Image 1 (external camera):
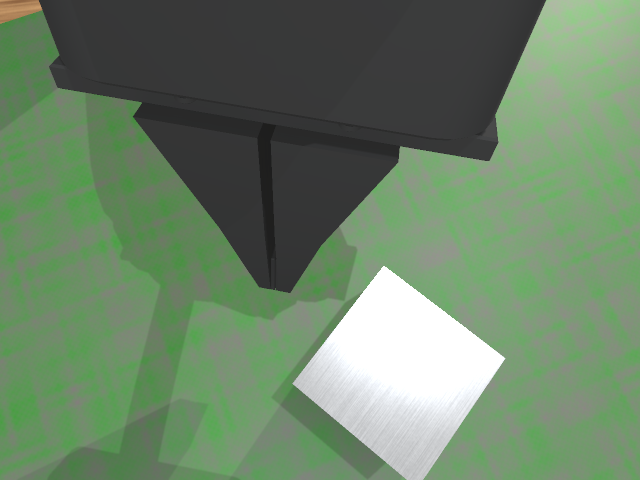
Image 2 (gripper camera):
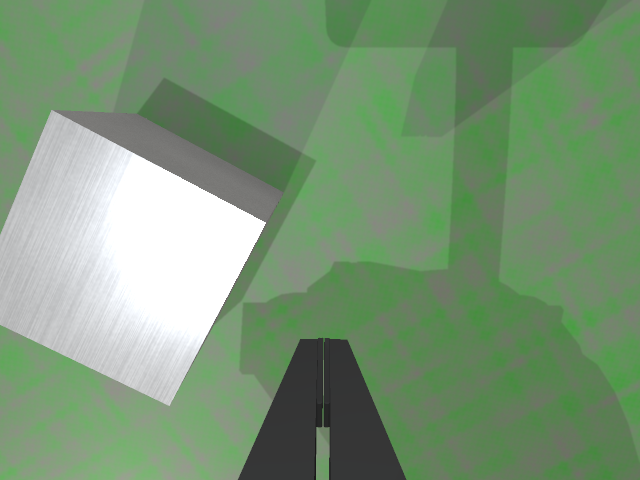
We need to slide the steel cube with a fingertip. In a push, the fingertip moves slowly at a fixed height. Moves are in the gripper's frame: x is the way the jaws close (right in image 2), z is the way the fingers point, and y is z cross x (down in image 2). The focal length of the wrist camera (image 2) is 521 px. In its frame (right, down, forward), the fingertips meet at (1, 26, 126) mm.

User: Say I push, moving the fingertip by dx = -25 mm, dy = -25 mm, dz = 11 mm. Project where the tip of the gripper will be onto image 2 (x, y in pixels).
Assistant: (215, 237)

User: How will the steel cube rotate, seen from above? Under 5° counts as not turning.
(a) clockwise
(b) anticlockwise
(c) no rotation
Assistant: b

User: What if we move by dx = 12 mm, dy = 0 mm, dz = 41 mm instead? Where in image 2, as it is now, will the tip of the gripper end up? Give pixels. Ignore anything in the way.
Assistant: (363, 246)

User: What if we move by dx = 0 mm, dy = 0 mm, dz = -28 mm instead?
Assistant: (322, 459)
